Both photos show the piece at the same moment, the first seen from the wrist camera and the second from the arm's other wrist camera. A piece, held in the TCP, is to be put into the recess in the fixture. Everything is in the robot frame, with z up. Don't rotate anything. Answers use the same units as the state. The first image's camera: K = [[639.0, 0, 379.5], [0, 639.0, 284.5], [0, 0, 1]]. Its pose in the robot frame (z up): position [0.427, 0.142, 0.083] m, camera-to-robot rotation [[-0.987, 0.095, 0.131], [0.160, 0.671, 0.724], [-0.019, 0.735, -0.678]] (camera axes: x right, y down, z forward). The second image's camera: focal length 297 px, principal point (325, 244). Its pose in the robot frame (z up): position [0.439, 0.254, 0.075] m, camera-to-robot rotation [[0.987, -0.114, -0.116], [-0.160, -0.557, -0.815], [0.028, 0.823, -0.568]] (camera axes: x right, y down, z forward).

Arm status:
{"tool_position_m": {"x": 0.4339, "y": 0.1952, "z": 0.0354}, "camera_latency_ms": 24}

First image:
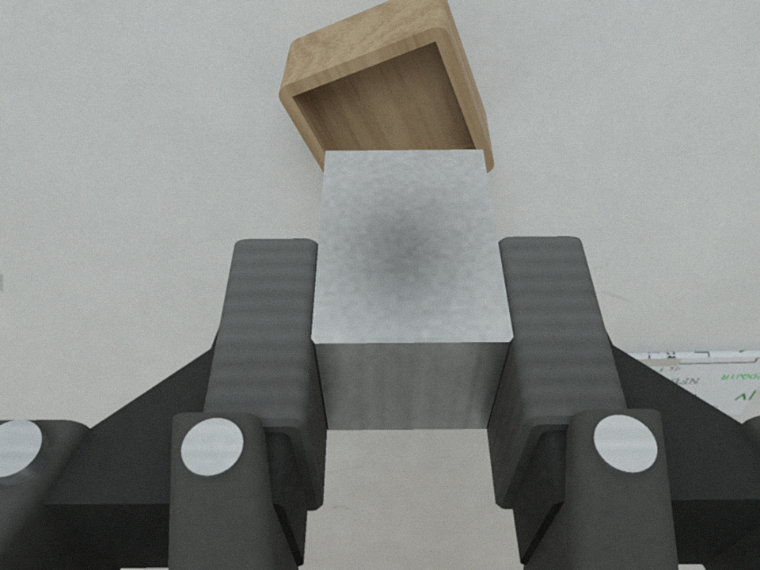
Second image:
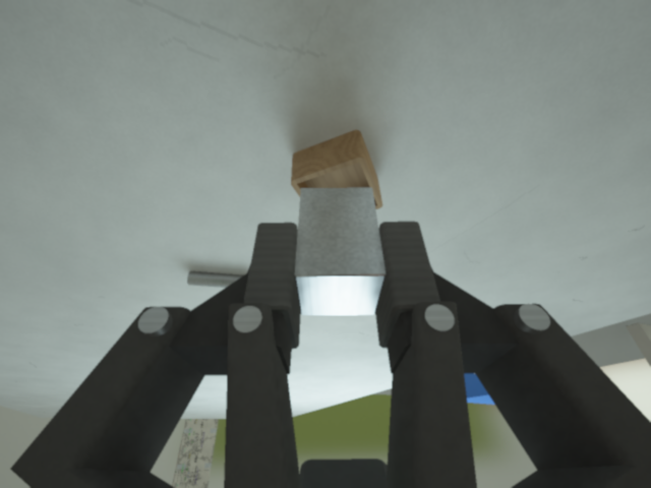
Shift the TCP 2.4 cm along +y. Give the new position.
{"x": 0.4339, "y": 0.2192, "z": 0.0354}
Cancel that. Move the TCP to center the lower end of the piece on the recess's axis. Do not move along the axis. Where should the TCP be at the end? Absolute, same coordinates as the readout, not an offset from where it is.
{"x": 0.4348, "y": 0.1912, "z": 0.0354}
